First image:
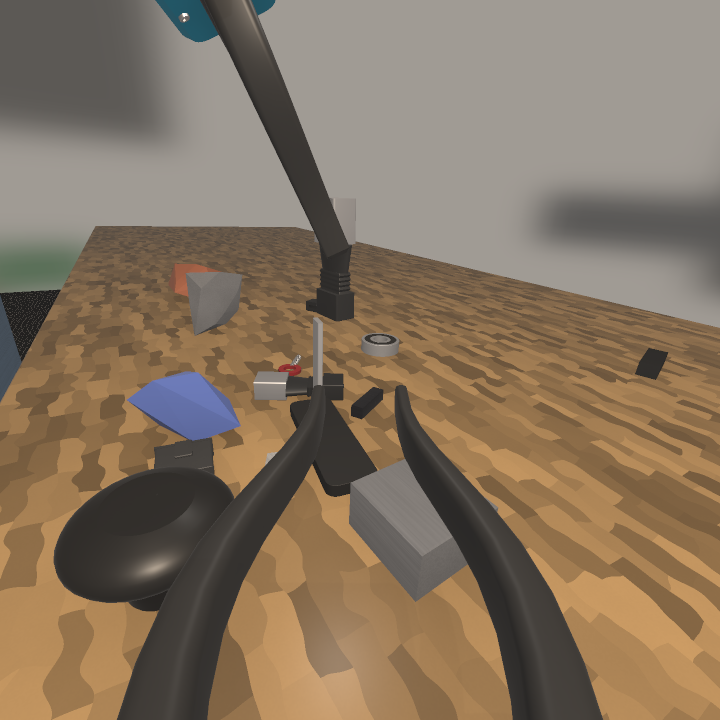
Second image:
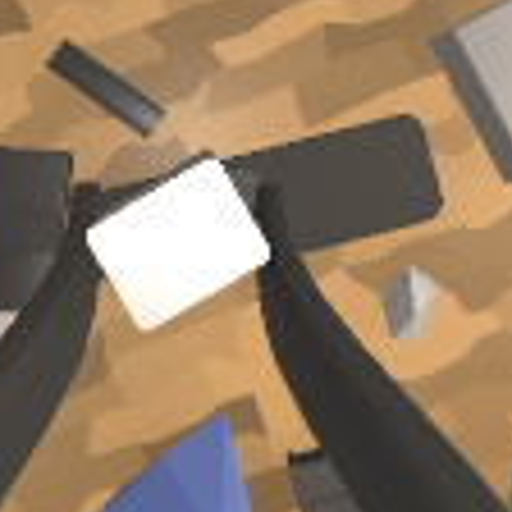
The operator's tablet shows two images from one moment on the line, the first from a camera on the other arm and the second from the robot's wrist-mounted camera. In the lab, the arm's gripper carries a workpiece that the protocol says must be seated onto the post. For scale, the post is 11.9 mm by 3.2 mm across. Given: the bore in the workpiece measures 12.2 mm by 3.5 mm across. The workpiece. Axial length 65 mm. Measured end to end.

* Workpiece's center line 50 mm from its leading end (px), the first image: [334, 228]
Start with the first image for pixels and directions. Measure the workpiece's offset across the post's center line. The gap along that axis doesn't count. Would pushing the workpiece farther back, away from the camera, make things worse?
Yes
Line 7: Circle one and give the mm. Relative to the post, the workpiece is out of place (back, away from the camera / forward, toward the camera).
Back, away from the camera, 6.8 mm
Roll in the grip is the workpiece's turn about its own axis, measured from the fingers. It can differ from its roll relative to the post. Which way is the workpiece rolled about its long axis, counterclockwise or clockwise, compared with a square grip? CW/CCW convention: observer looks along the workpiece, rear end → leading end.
Counterclockwise
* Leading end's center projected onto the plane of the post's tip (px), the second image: [177, 203]
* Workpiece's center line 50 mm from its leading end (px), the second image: [178, 231]
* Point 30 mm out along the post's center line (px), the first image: [318, 268]
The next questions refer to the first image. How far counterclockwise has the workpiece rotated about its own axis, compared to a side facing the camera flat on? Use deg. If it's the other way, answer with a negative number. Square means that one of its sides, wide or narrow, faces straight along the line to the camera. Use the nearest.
35
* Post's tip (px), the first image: [317, 320]
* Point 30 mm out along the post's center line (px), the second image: [213, 277]
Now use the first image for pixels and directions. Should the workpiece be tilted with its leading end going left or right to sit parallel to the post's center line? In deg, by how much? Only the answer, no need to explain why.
Left, 1 degree
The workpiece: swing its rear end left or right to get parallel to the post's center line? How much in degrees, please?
Right, 1 degree
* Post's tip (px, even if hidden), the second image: [209, 256]
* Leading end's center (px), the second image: [177, 203]
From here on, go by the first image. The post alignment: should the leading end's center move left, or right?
Left
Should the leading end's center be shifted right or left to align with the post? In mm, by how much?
Left, 10.1 mm
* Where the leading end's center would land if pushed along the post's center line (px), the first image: [335, 317]
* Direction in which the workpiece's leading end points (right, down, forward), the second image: [0.00, 0.01, 1.00]
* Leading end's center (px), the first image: [335, 315]
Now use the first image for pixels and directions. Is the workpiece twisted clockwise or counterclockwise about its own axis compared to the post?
Counterclockwise
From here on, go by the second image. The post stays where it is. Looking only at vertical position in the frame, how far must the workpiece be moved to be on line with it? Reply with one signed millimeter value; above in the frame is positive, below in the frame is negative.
-10.5 mm
